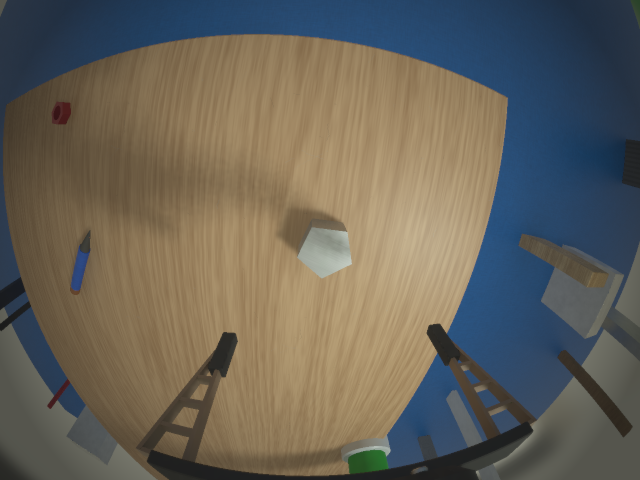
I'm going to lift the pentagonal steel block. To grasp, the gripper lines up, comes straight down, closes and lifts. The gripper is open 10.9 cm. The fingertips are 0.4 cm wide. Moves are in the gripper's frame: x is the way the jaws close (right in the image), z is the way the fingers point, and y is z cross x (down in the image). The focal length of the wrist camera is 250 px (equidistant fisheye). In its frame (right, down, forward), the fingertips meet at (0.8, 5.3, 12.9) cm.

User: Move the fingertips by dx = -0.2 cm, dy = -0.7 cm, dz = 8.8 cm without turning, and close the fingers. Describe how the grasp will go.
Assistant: It slips out as the fingers close.
